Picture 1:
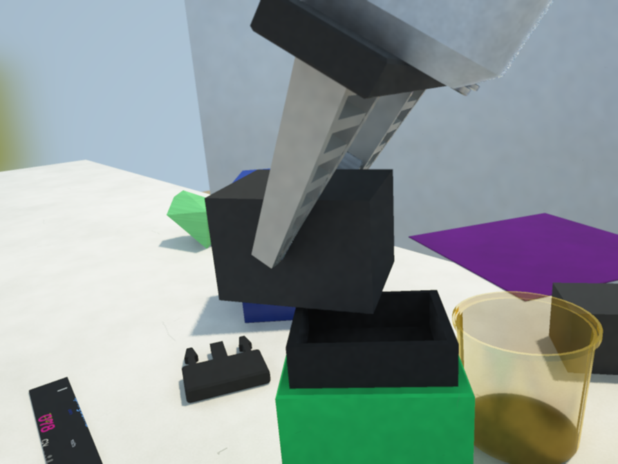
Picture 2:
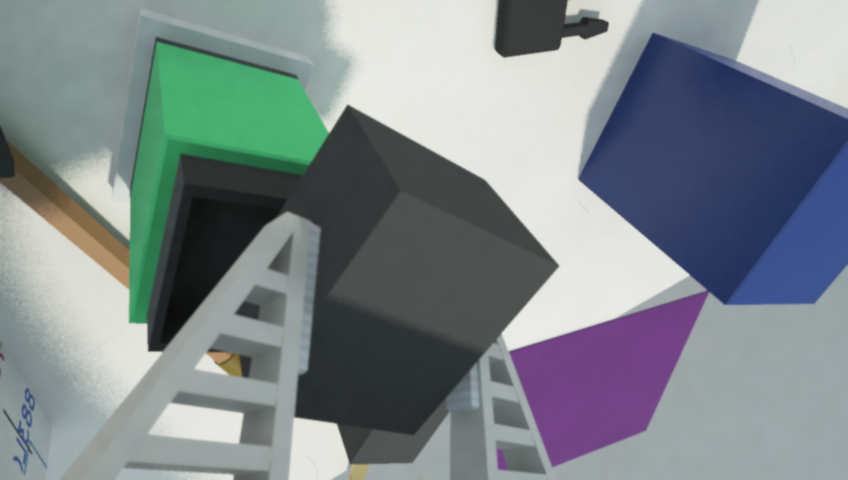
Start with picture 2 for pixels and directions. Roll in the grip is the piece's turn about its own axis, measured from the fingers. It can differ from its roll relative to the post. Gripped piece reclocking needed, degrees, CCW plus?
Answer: -3°
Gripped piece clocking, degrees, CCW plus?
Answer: +3°
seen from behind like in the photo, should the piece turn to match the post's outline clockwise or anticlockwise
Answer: anticlockwise
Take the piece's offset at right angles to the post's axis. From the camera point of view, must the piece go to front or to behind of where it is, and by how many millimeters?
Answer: To behind, 3.7 mm
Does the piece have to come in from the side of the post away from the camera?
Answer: No
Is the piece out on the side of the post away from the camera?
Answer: No
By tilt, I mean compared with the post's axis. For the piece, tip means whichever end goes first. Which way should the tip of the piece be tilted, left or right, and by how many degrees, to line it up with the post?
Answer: Left, 2 degrees
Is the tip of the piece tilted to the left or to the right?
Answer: The tip is tilted to the right.
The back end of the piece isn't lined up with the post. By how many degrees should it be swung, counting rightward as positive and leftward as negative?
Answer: +2°
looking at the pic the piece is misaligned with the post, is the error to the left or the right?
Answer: to the right
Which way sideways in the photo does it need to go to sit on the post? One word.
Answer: left
